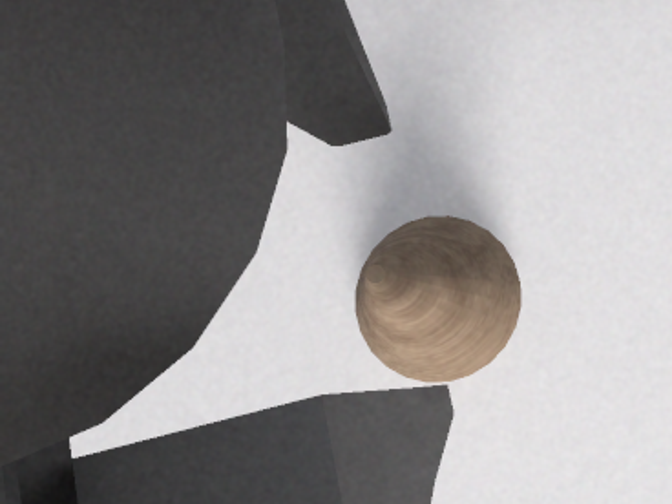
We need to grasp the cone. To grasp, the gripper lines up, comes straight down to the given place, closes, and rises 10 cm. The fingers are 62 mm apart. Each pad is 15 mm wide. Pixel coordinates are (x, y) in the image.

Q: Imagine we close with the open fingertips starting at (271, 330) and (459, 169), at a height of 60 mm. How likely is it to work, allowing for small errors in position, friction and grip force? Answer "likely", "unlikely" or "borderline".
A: borderline
